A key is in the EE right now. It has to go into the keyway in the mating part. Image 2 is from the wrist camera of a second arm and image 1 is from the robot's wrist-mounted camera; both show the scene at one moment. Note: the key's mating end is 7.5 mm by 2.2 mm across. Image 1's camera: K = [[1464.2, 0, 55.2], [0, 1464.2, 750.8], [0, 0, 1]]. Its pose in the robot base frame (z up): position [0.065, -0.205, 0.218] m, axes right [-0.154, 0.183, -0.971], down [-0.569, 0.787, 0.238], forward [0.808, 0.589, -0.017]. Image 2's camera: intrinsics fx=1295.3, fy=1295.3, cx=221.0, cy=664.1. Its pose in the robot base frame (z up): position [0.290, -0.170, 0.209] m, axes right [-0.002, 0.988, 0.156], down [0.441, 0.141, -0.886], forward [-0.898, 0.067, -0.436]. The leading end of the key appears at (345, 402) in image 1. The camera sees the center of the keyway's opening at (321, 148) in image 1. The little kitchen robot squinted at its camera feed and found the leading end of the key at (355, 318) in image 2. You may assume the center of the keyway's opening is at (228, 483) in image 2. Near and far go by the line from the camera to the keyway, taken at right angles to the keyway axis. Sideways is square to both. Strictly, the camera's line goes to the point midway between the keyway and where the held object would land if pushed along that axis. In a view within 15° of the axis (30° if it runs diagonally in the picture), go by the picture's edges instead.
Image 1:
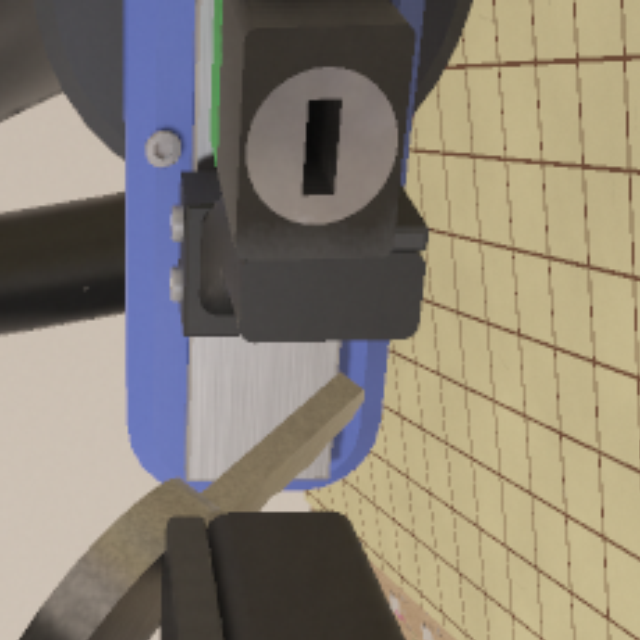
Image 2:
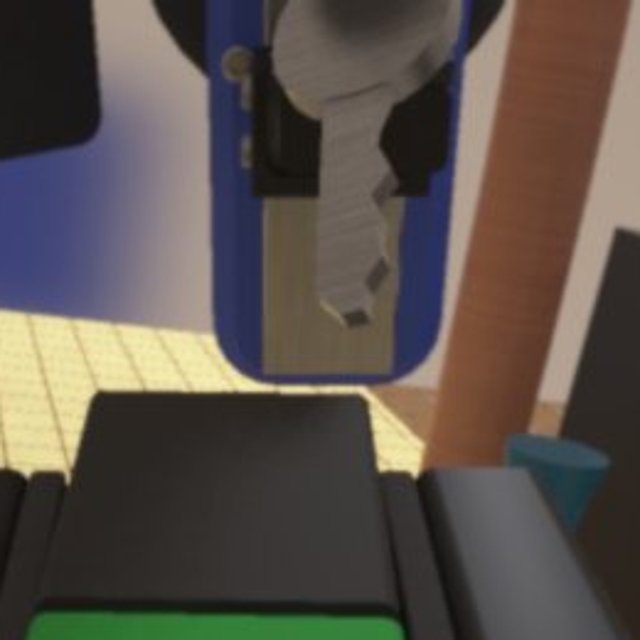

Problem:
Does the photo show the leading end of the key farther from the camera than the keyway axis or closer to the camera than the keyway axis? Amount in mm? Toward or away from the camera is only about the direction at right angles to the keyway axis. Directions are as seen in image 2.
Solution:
0 mm

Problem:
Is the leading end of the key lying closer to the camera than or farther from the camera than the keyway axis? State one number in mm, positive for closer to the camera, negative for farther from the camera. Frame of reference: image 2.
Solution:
0

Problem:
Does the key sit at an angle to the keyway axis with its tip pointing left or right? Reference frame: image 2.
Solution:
Left

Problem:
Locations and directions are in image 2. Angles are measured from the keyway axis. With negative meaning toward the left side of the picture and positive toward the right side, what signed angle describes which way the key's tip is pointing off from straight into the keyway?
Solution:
-4.5°

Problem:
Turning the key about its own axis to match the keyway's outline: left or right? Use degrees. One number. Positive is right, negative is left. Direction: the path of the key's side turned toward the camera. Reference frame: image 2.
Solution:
25.4

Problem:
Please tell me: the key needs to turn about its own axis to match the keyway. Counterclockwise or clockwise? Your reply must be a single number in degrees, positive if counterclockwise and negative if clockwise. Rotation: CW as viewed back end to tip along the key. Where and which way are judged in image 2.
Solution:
25.4

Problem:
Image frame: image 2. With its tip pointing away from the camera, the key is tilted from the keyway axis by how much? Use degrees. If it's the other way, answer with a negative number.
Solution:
32.5

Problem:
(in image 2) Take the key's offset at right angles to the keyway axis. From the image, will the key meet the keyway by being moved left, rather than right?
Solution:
Yes

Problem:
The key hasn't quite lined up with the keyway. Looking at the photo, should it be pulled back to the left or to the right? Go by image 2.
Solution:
It should be pulled back to the left.

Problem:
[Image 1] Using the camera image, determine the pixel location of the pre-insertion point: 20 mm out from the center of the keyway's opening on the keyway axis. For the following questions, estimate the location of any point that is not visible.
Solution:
(352, 217)

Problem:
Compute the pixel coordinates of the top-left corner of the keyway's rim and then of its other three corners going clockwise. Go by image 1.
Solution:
(308, 99), (342, 98), (334, 194), (301, 195)

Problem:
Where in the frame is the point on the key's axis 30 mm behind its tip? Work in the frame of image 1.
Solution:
(145, 583)

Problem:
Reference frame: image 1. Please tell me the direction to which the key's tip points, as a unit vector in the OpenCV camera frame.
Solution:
[0.56, -0.54, 0.63]

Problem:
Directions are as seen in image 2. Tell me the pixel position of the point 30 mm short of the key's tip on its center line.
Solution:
(363, 68)

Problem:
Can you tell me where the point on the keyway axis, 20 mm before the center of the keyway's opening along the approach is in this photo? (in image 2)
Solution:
(234, 372)

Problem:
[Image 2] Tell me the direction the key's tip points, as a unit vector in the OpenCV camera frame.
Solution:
[-0.06, 0.93, -0.36]

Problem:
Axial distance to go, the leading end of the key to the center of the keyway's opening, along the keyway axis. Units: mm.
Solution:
30 mm

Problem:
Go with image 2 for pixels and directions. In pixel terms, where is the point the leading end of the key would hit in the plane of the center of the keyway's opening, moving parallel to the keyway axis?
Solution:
(377, 475)

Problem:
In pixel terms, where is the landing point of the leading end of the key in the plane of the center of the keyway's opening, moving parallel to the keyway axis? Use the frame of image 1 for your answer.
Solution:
(302, 269)
